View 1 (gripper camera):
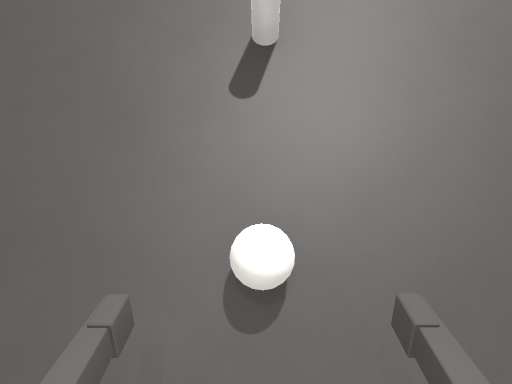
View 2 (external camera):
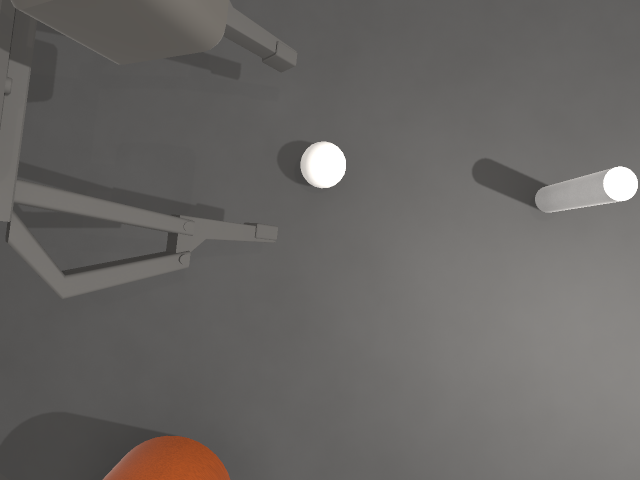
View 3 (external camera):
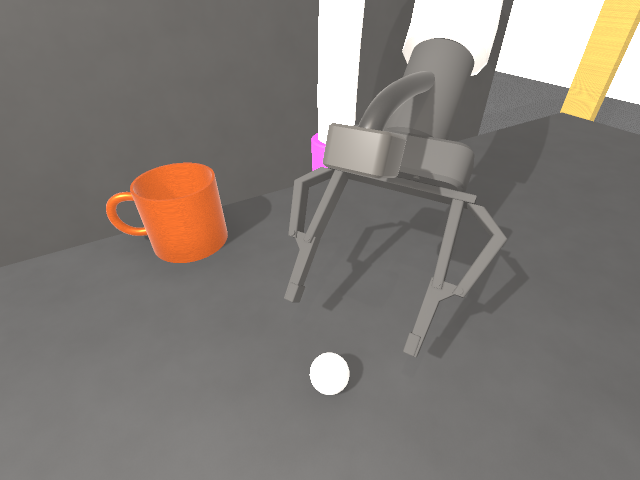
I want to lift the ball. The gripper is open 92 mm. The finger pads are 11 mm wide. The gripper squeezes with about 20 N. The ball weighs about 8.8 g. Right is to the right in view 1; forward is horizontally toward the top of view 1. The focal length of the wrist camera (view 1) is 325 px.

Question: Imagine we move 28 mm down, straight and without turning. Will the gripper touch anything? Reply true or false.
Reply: false

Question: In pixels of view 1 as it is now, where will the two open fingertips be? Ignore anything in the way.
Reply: (156, 314) and (368, 314)
